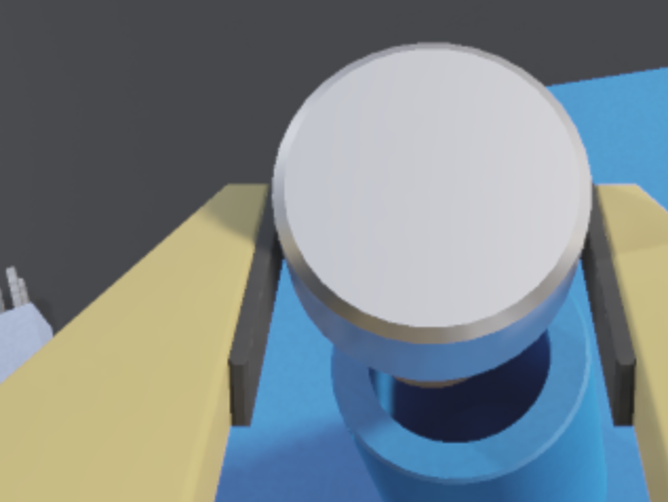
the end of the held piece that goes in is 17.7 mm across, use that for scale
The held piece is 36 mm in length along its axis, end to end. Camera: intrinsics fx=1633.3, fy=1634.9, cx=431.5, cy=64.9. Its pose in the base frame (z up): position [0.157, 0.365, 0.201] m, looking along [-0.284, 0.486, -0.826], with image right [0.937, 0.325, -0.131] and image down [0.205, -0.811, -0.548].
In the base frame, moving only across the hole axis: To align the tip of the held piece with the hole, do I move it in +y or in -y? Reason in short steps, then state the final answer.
Move right ≈ 1.4 mm, along [0.83, 0.56, 0.00]
Move away from the camera ≈ -2.9 mm, along [-0.56, 0.83, 0.00]
y: 1.4 × 0.56 + -2.9 × 0.83 = -1.6 mm
=> -y

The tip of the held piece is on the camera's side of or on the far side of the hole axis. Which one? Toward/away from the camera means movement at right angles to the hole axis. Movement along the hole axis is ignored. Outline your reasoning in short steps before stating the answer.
Leading end at [432, 313], hole at [459, 354]
Gap along the axis ≈ 4.5 mm
Pushed straight in, it lands at [437, 333]
Its miss has a component of 26.6 px away from the camera
Scale that way ≈ 9.31 px/mm
Offset = 26.6 / 9.31 = 2.9 mm
=> Far side

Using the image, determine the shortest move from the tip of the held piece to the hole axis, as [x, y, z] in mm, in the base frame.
[2.8, -1.6, 0.0]

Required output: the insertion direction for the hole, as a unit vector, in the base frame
[0.00, 0.00, -1.00]

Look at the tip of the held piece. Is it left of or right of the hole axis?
Left

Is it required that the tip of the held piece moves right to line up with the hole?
Yes

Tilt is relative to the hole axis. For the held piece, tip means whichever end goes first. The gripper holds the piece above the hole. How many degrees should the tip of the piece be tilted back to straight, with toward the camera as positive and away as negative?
+11°

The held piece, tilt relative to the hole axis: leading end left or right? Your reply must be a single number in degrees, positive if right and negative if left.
-5

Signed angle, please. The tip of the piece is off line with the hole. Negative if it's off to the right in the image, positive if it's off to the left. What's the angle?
5°

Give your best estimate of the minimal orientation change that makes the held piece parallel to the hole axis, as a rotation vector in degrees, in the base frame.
[-6, -10, 0]
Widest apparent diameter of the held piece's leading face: 148 px
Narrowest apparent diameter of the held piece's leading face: 143 px
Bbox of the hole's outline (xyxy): [368, 271, 550, 442]
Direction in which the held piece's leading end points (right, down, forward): [0.00, 0.41, 0.91]
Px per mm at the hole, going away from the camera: 9.4
